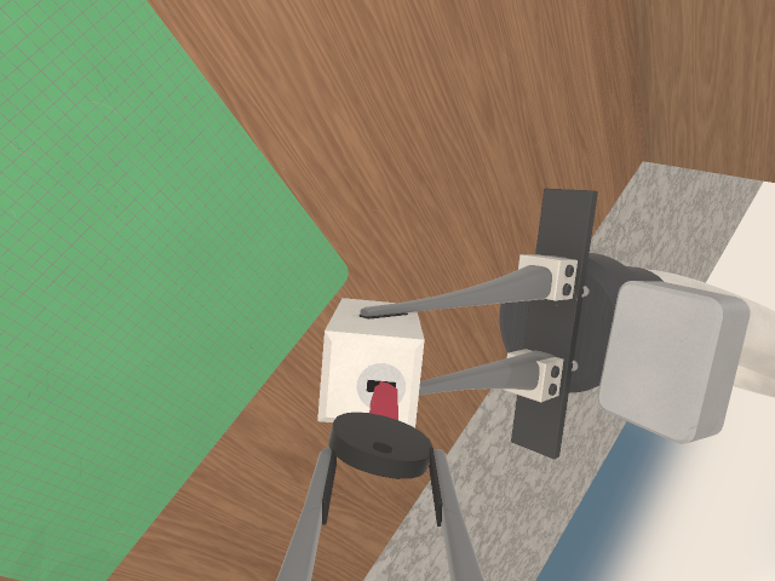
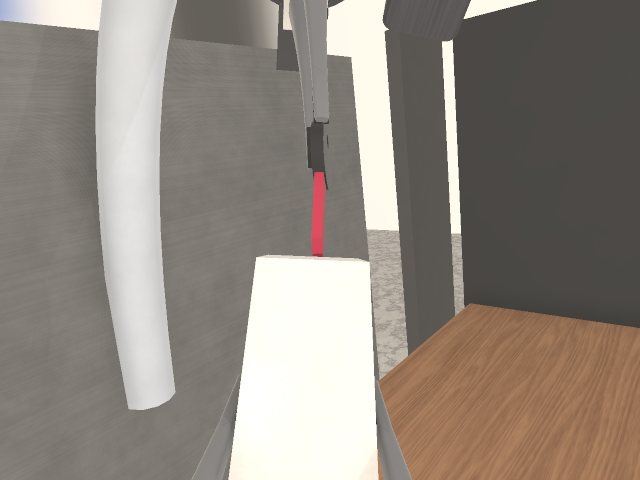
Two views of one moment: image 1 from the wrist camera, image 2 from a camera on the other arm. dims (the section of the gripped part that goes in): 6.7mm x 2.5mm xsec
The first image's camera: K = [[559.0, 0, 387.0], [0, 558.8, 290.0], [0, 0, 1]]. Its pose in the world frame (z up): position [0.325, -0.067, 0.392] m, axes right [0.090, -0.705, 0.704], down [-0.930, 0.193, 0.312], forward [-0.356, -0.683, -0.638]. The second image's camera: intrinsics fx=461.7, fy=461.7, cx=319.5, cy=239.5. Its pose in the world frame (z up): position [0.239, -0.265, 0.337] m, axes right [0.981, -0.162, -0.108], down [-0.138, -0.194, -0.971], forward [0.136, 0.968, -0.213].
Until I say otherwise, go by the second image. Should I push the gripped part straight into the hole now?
No. Turn the gripped part 9 deg anticlockwise, as seen from its rear end. Shift the gripped part 1.8 mm to the left. Then guide it straight in.
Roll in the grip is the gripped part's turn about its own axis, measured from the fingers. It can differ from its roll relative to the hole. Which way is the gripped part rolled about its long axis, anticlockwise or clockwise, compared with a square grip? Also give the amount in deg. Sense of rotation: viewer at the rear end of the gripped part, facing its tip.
14 deg clockwise
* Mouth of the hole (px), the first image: (381, 387)
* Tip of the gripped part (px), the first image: (383, 386)
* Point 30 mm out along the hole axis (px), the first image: (378, 432)
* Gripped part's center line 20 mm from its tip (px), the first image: (381, 416)
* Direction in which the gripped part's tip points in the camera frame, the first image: [0.01, -0.14, 0.99]
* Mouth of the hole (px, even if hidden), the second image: (309, 274)
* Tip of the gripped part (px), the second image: (317, 255)
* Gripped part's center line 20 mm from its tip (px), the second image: (320, 193)
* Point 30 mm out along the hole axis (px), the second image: (314, 180)
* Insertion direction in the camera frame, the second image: [-0.03, 0.82, -0.57]
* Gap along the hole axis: 5.0 mm
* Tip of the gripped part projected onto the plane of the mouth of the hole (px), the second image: (317, 273)
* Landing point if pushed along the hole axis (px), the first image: (383, 380)
